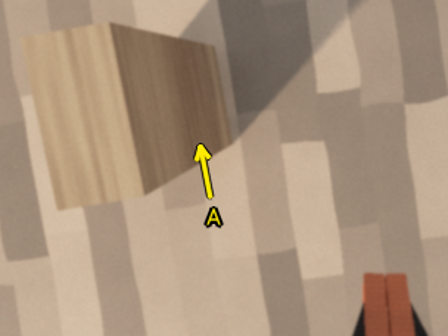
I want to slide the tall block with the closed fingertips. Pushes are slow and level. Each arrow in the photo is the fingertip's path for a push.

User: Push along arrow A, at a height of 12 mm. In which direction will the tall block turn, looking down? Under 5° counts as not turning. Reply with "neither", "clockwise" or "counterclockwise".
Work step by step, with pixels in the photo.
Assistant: The push goes from (210, 196) to (200, 146).
In the photo, it goes mostly up.
The center of mass is at (157, 106). Projected to the push's height, it's at (192, 100).
The push's line passes through the center of mass.
Pushing up, through the center of mass, slides it with almost no turn.
Answer: neither
